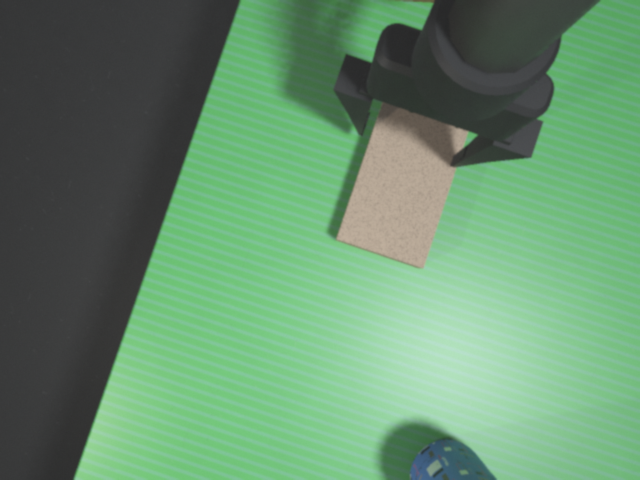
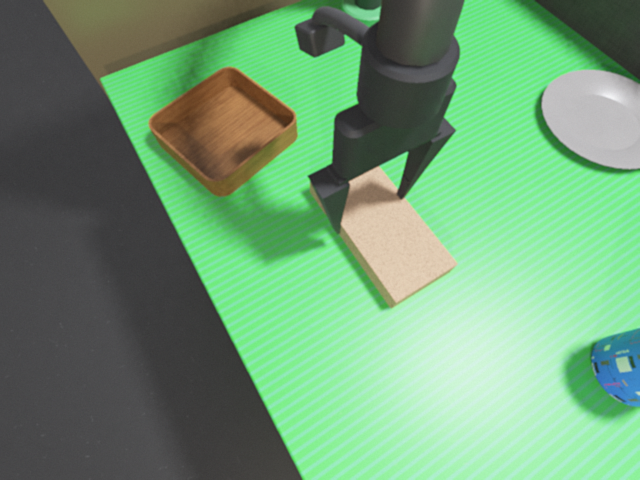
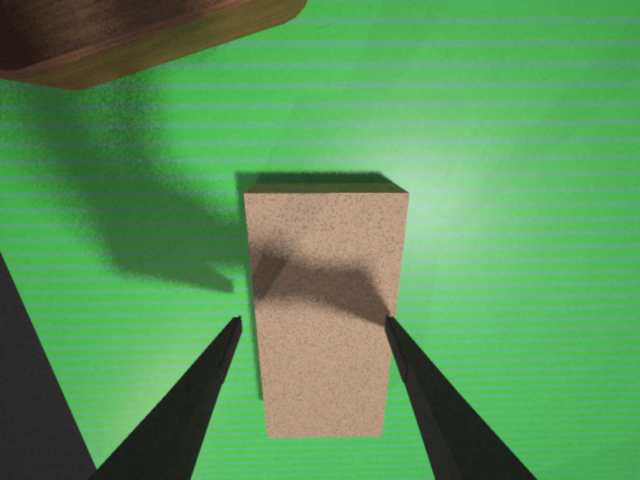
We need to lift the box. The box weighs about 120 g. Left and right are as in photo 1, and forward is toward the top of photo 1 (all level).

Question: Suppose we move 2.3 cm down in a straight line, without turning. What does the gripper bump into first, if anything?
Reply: The box
